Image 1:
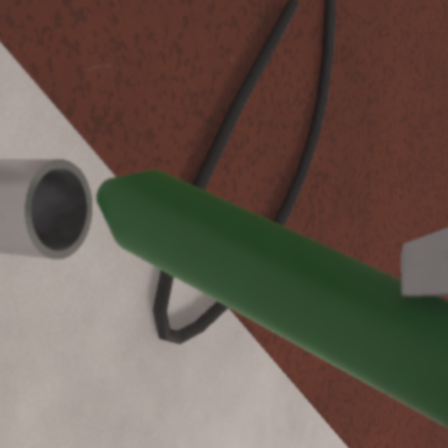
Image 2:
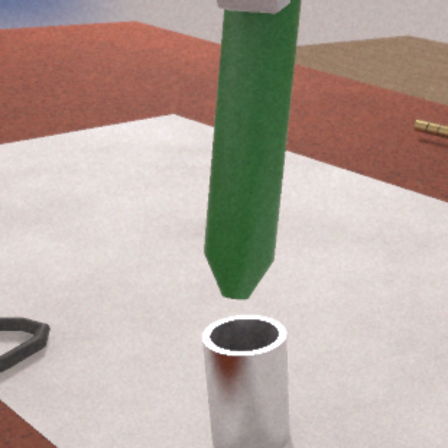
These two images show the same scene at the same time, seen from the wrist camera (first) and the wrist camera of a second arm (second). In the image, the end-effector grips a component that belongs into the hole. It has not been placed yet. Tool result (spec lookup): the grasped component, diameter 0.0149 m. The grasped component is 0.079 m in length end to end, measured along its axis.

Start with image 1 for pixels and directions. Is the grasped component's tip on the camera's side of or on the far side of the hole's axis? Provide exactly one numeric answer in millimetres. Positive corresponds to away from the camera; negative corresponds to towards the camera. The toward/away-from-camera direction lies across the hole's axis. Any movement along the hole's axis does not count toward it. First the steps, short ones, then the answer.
Image 1: leading end at (107, 192), hole at (60, 209)
Image 2: leading end at (235, 297), hole at (244, 334)
Let g be the gap along the axis, d the offset away from image 1's camera, and s the offset downward in image 1
s ≈ -3.5 mm
In image 1 it looks 8.3 mm out along the axis: 0.74 g + 0.68 d + 0.01 s = 8.3
In image 2 it looks -1.5 mm across the axis (right is positive): -0.94 d + 0.34 s = -1.5
Solving: g = 11.0 mm, d = 0.3 mm
Final answer: +0.3

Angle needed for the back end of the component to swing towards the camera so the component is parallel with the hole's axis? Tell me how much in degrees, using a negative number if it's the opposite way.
-3

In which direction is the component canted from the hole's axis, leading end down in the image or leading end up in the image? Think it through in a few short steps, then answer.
Leading end at (107, 192)
50 mm back along its center line: (348, 313)
If it were straight, that would be at (382, 203)
The difference has a component of 112.2 px down in the image
At about 7.09 px/mm, that's 112.2 / 7.09 = 15.8 mm
Its back end leans asin(15.8 / 50) = 18° that way, so its leading end points up in the image
Final answer: up

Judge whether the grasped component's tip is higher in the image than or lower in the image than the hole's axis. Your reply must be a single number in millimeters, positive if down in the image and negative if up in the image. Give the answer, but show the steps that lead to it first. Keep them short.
Leading end at (107, 192), hole at (60, 209)
Gap along the axis ≈ 11.1 mm
Pushed straight in, it lands at (62, 191)
Its miss has a component of 18.6 px up in the image
Scale that way ≈ 5.37 px/mm
Offset = 18.6 / 5.37 = 3.5 mm
Final answer: -3.5

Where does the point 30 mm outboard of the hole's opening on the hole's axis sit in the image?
(194, 217)

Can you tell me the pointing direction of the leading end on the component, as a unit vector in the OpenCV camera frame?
[-0.68, -0.41, 0.61]

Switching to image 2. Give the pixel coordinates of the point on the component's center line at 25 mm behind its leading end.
(246, 179)

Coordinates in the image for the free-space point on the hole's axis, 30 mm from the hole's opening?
(236, 208)

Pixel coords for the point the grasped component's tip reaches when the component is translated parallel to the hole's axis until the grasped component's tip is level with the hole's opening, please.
(238, 341)

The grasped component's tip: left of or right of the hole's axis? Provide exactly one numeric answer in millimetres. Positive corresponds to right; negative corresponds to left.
-1.5

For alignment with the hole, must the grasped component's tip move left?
no
